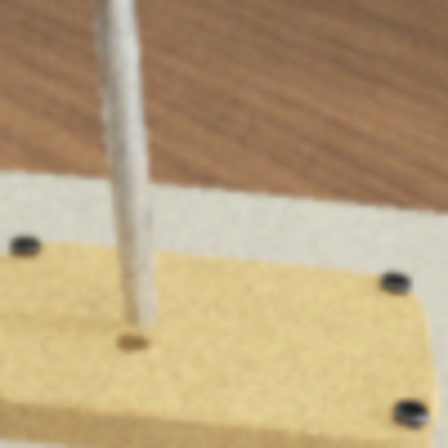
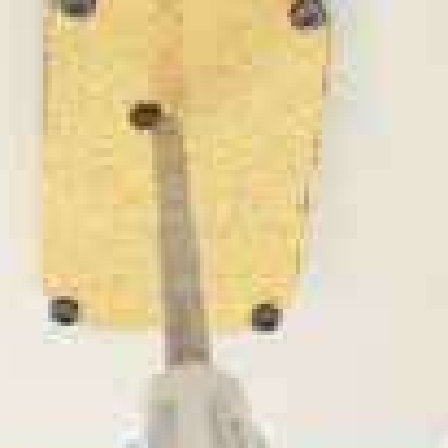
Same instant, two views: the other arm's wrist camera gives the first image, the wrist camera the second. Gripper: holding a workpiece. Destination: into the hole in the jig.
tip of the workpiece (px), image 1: (141, 318)
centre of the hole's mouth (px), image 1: (130, 341)
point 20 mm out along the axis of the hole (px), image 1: (135, 233)
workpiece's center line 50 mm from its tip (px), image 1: (115, 28)
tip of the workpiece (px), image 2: (167, 130)
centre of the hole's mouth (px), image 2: (146, 117)
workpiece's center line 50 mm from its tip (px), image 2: (180, 268)
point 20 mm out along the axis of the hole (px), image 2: (148, 176)
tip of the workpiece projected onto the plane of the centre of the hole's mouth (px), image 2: (166, 124)
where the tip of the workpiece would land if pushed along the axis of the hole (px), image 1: (140, 329)
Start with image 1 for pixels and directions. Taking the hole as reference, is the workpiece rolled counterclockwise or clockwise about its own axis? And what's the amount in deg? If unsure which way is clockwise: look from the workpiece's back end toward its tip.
Can't tell exactly from this view: probably between 10° clockwise and 21° counterclockwise. I'd look again from closer, or from another side.
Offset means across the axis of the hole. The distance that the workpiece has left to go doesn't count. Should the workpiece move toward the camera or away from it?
toward
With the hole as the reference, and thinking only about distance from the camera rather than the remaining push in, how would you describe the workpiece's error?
Further from the camera than the target
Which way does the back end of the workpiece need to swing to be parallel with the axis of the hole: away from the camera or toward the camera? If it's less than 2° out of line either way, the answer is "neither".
neither
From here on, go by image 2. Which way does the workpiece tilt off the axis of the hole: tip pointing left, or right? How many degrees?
left, 1°
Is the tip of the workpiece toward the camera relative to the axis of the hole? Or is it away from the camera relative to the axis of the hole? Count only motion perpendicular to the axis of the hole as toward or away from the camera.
away
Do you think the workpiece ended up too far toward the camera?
No
